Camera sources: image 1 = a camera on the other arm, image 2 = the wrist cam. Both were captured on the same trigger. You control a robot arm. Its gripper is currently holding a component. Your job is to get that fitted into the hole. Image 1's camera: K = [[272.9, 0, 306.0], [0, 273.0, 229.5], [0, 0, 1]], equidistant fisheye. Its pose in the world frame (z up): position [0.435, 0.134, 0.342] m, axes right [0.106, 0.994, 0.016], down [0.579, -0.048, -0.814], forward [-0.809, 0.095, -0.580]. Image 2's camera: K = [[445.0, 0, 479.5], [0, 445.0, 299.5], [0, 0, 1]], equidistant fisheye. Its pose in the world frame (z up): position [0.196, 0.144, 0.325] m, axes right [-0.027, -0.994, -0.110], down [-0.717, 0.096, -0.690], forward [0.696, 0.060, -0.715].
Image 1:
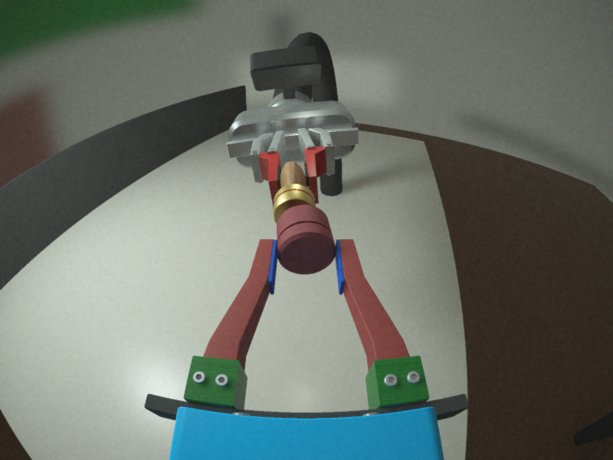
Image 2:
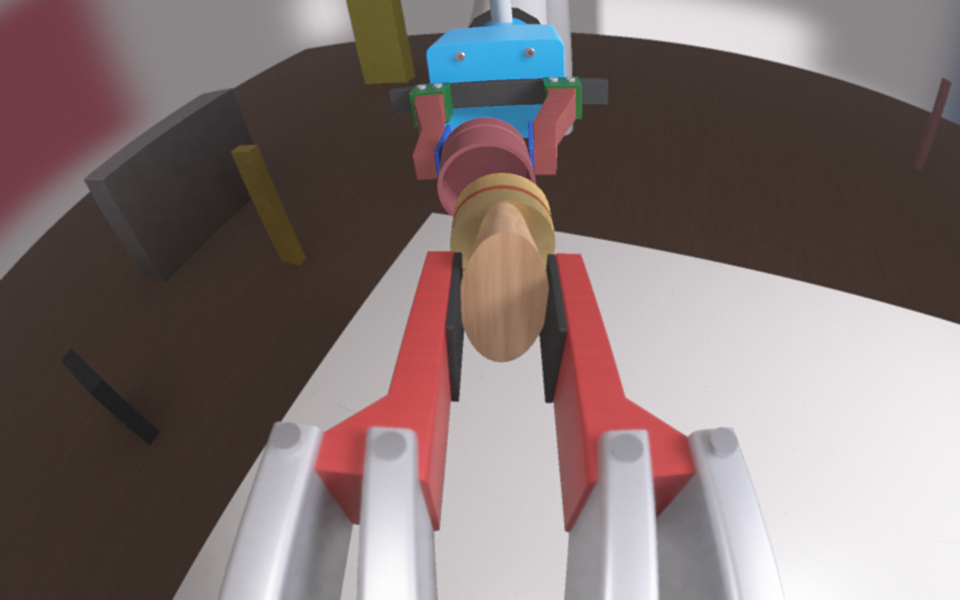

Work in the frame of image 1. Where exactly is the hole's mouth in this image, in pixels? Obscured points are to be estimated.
[302, 226]
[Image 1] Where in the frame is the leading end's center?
[294, 216]
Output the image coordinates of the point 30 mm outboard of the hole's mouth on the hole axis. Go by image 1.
[298, 197]
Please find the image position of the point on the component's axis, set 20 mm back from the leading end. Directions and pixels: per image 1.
[294, 198]
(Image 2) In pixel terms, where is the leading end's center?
[501, 213]
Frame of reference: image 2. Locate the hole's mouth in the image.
[486, 187]
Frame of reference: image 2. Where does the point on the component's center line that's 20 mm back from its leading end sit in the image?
[502, 256]
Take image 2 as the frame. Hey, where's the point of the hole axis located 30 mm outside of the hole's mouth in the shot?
[490, 244]
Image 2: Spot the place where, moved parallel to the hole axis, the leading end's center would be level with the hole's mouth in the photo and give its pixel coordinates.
[499, 192]
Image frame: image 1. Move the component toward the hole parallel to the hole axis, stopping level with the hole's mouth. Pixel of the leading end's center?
[296, 229]
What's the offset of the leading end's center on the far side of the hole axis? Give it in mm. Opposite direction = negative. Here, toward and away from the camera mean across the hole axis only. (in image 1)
1.6
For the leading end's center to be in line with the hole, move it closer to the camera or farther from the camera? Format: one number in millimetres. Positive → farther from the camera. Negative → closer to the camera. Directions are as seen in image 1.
-1.6
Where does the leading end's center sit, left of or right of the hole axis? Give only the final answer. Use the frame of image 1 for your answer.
left
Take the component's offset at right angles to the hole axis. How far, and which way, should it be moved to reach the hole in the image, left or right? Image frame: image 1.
3.8 mm right
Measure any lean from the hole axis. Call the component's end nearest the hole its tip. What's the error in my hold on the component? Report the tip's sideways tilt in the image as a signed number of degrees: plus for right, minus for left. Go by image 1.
-3°
